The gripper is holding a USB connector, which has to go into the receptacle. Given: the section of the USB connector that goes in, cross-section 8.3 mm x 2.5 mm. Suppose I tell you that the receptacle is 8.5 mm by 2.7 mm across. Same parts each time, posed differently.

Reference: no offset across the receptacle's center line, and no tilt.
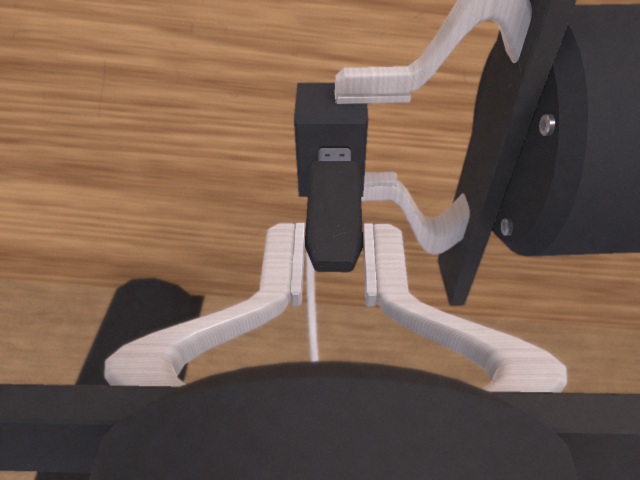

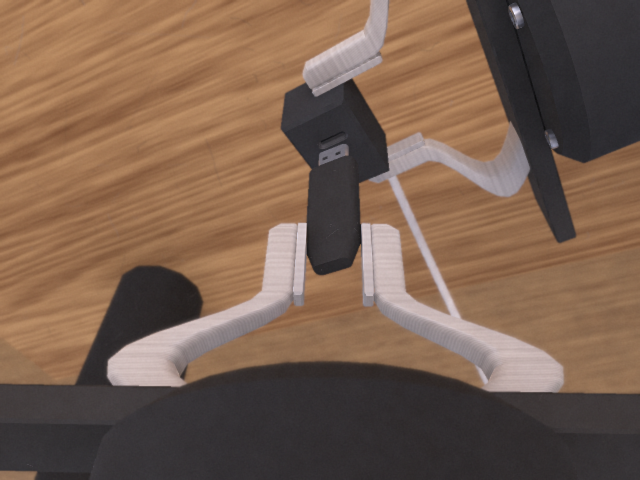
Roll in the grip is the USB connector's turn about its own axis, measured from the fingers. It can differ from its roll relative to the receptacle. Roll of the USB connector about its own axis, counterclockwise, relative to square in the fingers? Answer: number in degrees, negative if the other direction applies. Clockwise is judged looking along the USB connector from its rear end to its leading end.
26
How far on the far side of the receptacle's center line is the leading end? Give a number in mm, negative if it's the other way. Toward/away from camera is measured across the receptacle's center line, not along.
1.8
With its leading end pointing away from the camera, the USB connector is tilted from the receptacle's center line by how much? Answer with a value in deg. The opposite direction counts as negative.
0

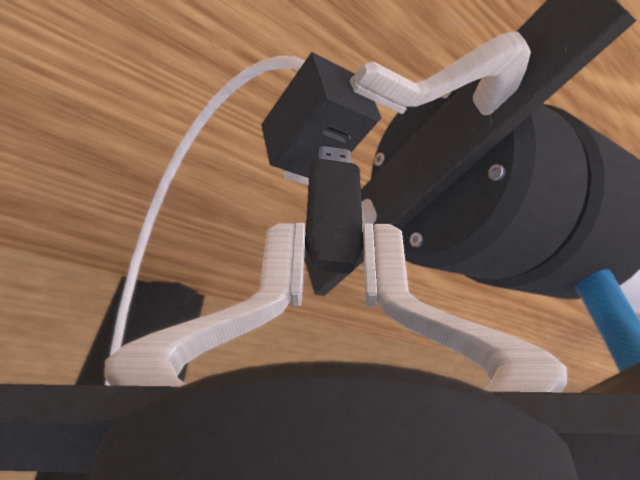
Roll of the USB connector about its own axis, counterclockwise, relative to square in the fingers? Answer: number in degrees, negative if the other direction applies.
-10
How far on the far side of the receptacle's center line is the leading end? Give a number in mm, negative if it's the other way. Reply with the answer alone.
1.6
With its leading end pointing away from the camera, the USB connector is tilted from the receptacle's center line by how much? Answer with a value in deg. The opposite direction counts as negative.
9

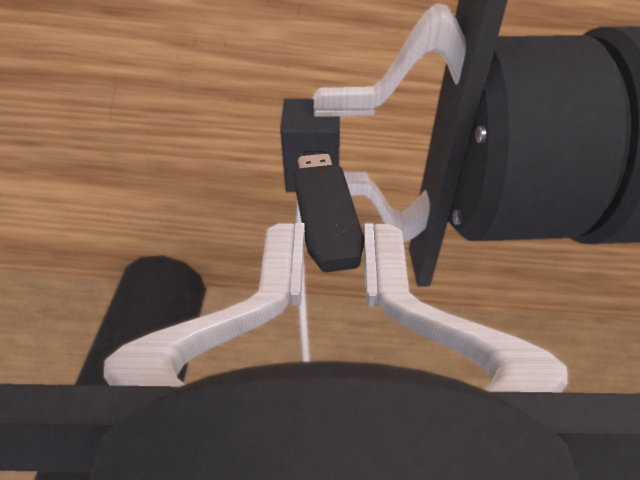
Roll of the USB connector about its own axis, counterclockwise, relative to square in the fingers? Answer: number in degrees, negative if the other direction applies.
0
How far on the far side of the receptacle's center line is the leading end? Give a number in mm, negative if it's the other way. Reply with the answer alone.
-18.0
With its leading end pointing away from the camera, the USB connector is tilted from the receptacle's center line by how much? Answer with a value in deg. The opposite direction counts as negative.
4

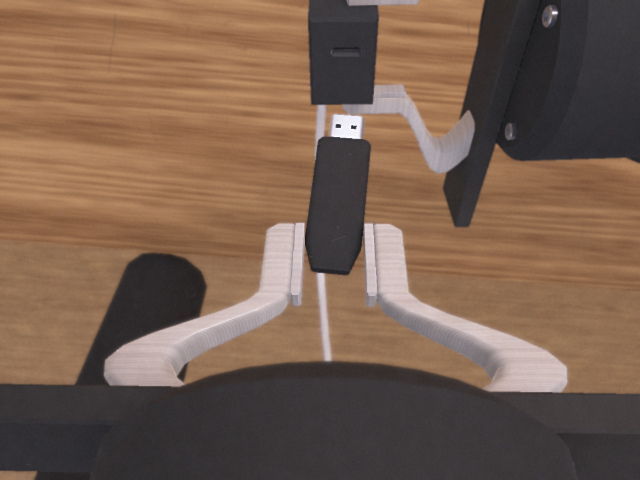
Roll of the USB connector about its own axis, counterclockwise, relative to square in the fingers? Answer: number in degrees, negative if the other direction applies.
1
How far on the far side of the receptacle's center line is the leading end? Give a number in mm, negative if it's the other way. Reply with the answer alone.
2.4
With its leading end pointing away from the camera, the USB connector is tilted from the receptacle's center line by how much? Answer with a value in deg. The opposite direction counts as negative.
-22
